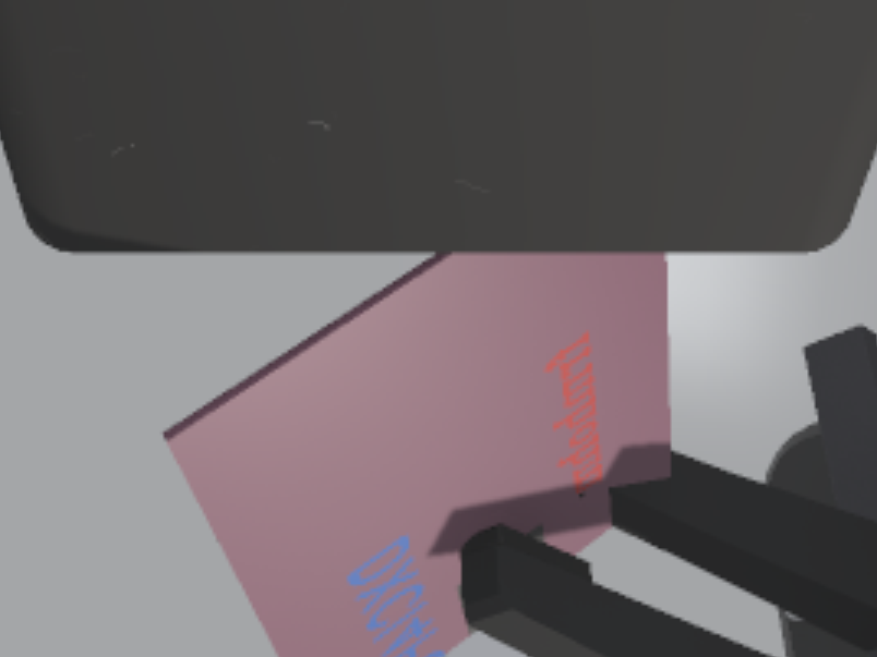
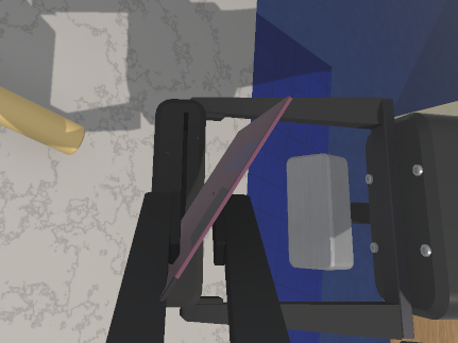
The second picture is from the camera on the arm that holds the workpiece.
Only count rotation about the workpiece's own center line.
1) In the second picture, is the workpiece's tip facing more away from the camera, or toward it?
Away
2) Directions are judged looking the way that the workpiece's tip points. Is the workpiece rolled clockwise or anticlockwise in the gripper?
Clockwise
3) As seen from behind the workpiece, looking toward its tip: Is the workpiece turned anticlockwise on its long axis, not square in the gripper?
No
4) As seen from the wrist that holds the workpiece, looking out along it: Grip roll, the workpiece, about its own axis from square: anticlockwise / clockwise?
Clockwise
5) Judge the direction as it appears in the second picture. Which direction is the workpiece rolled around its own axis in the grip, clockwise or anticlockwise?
Clockwise
